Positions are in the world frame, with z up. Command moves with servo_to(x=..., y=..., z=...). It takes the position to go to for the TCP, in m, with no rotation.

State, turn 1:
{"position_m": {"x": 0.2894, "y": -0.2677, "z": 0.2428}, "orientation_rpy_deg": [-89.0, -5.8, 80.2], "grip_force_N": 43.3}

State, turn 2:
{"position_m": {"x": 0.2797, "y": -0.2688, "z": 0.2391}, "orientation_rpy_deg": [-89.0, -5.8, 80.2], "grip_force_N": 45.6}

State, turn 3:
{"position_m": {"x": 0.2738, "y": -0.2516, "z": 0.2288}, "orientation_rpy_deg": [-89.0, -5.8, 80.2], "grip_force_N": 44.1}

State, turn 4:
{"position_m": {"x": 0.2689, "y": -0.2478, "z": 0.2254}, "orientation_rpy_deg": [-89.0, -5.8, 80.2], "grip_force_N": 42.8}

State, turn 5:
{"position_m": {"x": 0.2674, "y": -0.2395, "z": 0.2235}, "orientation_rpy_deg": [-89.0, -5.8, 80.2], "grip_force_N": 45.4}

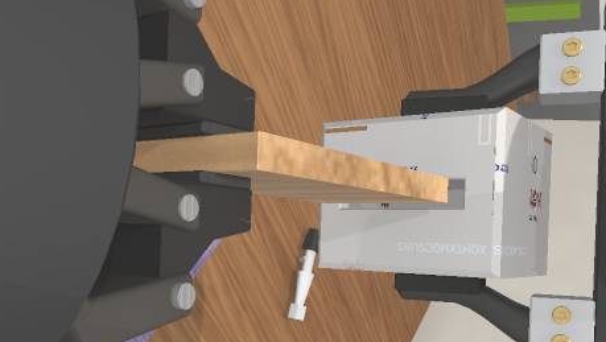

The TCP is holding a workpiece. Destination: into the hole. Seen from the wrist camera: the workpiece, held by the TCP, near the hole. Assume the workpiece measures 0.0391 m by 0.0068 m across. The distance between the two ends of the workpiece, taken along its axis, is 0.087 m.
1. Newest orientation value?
[-89.0, -5.8, 80.2]
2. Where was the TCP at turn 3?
{"x": 0.2738, "y": -0.2516, "z": 0.2288}
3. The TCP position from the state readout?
{"x": 0.2674, "y": -0.2395, "z": 0.2235}
